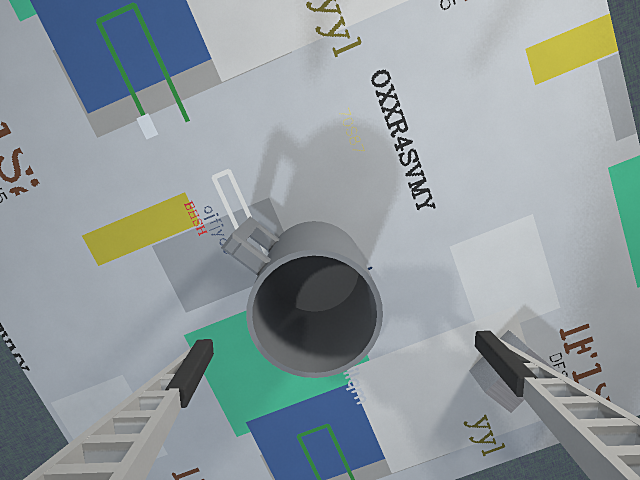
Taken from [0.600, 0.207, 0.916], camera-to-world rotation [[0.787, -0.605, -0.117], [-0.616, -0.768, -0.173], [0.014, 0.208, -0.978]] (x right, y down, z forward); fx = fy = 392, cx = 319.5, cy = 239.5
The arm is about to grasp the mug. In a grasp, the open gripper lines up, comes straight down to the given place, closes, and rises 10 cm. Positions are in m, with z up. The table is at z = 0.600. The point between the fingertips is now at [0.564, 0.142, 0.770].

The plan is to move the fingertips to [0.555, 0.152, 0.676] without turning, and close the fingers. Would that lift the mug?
Yes.

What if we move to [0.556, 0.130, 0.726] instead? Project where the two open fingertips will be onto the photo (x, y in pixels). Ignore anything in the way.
[239, 331] and [440, 325]

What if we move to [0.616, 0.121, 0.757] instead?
[346, 297] and [590, 290]

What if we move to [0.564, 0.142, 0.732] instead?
[232, 310] and [443, 303]

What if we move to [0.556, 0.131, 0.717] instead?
[240, 323] and [433, 317]
